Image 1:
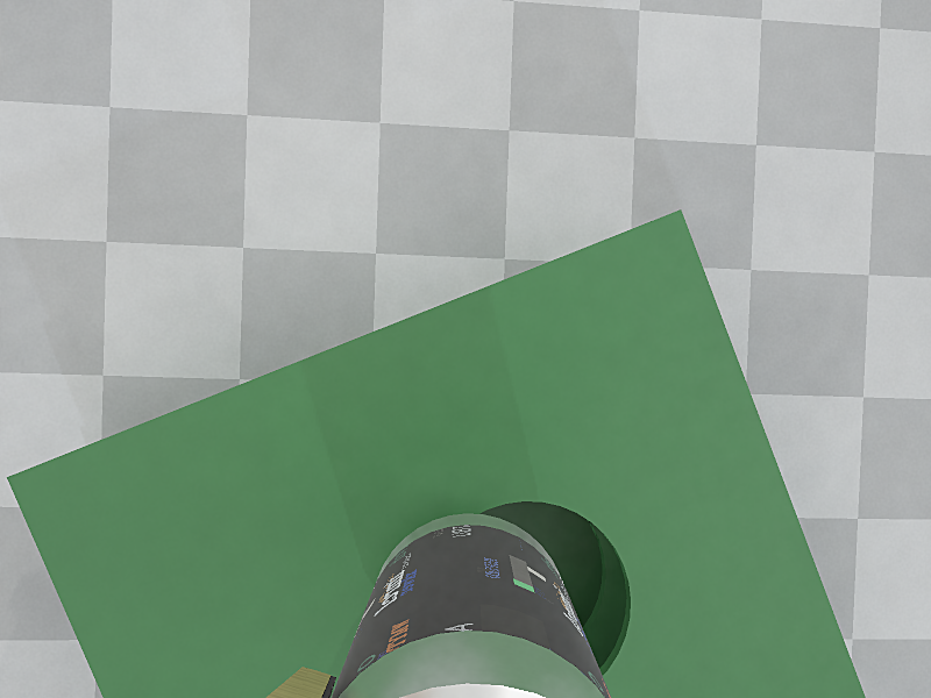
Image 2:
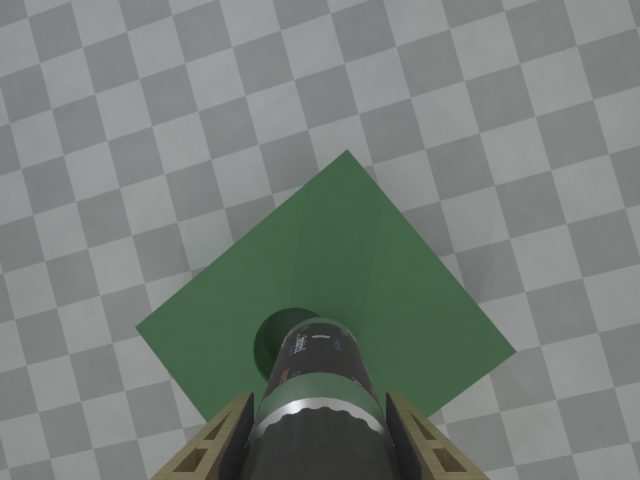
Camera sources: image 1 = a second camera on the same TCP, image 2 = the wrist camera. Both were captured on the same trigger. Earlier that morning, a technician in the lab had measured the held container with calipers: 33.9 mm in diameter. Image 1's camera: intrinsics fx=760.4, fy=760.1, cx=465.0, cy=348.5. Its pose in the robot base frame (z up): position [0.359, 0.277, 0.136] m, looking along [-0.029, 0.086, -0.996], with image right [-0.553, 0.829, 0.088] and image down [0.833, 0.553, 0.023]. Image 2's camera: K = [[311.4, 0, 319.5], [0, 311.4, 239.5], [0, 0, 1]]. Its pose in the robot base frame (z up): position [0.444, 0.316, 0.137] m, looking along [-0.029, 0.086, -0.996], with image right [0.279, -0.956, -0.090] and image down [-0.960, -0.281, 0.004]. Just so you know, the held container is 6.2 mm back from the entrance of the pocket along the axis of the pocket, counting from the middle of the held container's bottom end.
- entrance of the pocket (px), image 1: (526, 607)
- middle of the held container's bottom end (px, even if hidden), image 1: (469, 606)
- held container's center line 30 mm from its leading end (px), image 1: (470, 681)
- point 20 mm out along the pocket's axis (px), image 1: (547, 652)
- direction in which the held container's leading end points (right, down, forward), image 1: [0.00, 0.00, 1.00]
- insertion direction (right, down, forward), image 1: [-0.09, -0.02, 1.00]
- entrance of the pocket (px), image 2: (295, 351)
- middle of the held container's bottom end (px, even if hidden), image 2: (319, 355)
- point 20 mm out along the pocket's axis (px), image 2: (287, 369)
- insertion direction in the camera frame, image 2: [0.09, 0.00, 1.00]
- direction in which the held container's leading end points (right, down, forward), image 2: [0.00, 0.00, 1.00]
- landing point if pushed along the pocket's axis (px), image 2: (321, 350)
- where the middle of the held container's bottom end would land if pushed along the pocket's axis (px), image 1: (466, 594)
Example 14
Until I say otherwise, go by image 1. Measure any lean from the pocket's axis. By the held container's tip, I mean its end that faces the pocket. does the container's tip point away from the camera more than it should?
yes
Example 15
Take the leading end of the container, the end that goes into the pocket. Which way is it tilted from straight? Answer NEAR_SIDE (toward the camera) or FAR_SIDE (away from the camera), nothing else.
FAR_SIDE
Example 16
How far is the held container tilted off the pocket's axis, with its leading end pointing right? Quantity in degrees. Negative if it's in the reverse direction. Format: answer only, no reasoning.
+4
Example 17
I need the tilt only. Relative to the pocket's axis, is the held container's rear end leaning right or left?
left
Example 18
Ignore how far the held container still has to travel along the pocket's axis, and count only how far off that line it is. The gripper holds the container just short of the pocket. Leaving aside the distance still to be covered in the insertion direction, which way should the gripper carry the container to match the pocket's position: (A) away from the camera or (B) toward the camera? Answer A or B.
A
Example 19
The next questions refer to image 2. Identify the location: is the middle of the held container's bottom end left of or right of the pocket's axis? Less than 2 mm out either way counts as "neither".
right
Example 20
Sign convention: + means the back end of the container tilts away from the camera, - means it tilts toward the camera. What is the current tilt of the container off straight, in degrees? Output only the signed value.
-2
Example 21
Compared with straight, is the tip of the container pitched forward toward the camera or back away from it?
The tip is pitched back away from the camera.
